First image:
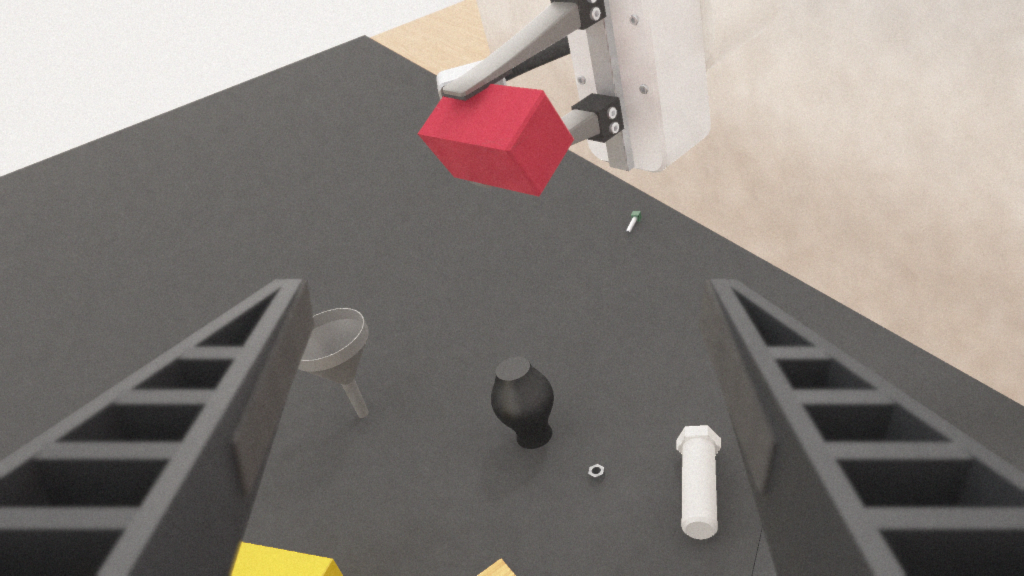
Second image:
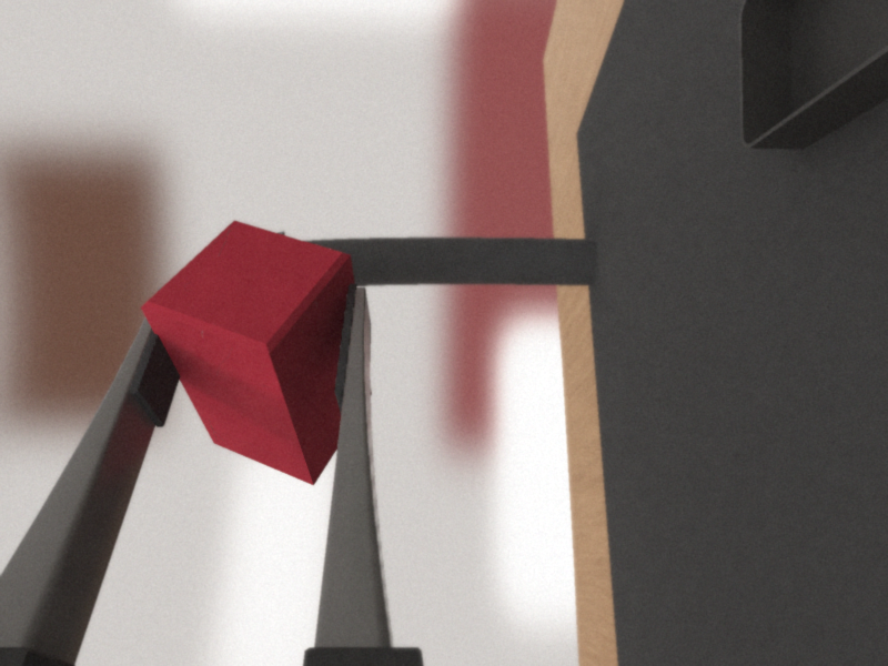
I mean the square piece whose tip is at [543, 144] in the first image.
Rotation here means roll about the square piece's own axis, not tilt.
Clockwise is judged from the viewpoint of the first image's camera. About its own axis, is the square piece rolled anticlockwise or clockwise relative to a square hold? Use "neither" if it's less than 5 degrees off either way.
Anticlockwise

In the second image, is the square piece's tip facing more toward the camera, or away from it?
Away

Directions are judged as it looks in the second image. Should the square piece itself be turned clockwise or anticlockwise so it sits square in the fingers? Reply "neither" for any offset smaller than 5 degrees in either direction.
Anticlockwise

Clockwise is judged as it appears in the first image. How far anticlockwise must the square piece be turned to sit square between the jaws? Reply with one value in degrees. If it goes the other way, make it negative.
-23.6

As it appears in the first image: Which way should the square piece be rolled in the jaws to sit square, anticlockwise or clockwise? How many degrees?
Clockwise, 23.6 degrees

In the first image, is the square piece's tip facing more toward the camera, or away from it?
Toward
